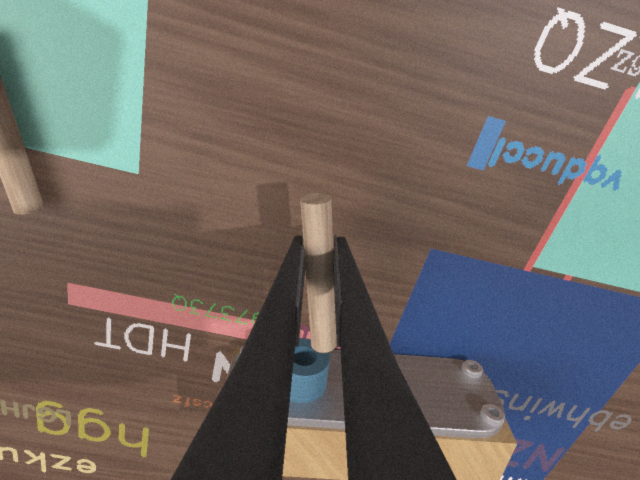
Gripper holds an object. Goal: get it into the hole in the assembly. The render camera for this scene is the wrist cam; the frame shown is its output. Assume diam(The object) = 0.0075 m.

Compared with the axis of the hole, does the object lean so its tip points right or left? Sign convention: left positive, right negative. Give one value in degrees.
-8

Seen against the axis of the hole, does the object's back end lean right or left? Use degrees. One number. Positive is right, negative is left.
-8

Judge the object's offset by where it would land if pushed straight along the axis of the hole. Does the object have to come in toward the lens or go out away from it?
out

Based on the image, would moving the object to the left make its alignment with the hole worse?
No

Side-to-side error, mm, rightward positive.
5.6 mm

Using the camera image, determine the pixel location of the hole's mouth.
[303, 355]

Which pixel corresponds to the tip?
[323, 343]

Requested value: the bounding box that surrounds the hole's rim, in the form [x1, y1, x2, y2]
[290, 346, 317, 365]

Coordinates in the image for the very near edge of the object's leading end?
[323, 352]

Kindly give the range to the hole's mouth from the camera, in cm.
13.0 cm

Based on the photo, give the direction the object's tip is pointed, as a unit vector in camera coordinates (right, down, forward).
[0.05, 0.89, 0.46]

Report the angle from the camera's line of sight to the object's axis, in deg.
48 degrees

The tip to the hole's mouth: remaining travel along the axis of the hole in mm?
7.6 mm

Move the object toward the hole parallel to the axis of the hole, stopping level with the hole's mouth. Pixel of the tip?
[321, 363]

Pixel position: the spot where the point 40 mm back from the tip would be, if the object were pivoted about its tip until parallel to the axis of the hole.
[339, 219]

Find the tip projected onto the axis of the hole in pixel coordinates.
[305, 336]
